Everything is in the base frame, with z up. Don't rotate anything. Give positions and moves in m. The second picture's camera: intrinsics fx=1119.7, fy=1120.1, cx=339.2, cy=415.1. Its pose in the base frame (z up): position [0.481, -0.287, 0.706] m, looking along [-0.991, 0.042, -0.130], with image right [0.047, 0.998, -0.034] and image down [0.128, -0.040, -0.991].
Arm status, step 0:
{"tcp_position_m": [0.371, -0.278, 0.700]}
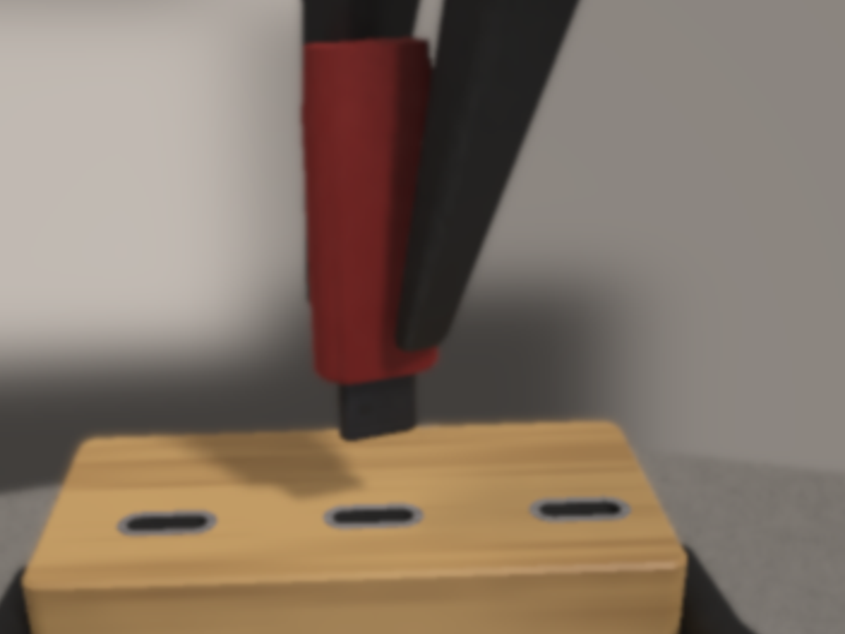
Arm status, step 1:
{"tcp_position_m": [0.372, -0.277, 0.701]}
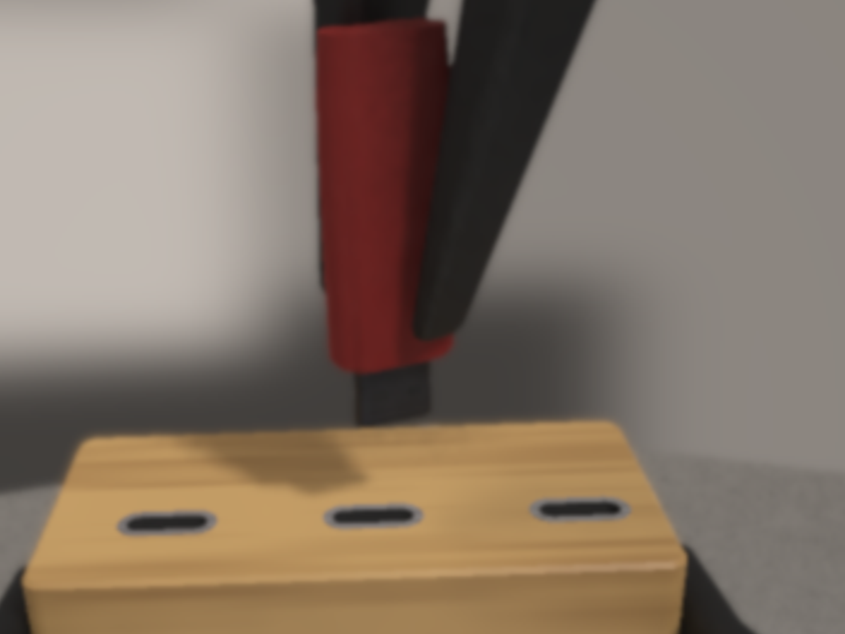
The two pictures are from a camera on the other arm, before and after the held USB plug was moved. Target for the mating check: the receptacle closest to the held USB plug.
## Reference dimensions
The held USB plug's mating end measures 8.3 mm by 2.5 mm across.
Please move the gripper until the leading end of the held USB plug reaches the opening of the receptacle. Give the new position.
[0.368, -0.279, 0.690]

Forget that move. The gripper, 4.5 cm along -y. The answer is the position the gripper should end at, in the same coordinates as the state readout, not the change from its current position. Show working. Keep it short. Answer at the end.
Now at [0.372, -0.277, 0.701]
Move by [0.000, -0.045, 0.000]
x: 0.372 + 0.000 = 0.372
y: -0.277 - 0.045 = -0.322
z: 0.701 + 0.000 = 0.701
Final answer: [0.372, -0.322, 0.701]

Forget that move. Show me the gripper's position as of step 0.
[0.371, -0.278, 0.700]
